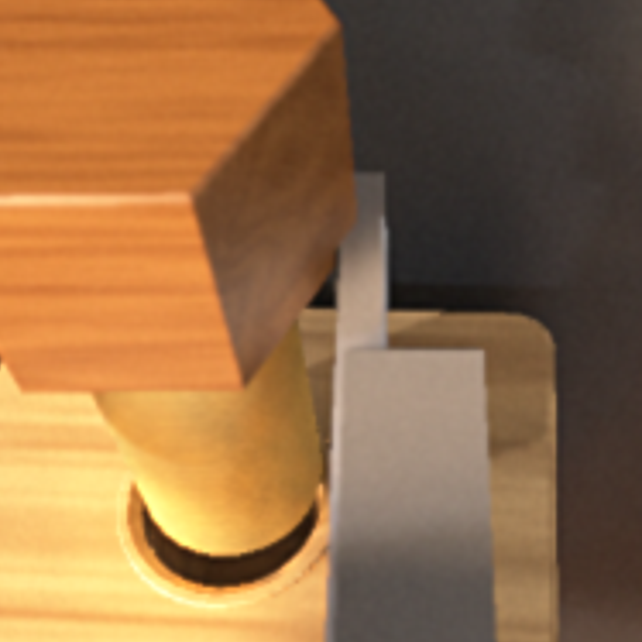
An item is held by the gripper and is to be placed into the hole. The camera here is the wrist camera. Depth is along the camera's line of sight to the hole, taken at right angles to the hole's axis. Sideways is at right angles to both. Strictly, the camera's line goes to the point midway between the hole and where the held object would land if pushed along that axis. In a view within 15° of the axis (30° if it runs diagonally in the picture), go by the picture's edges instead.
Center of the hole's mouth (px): (229, 496)
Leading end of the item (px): (233, 468)
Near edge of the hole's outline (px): (258, 575)
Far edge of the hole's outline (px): (203, 423)
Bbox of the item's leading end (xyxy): [143, 390, 322, 553]
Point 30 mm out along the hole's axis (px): (195, 405)
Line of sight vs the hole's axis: 29°
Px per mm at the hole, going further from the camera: 5.2
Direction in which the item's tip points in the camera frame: [0.02, 0.55, 0.83]
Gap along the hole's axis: 1 mm

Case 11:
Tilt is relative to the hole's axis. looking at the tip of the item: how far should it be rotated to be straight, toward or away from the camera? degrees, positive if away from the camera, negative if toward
-4°

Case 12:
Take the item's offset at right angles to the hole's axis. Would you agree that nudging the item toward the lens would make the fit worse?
No
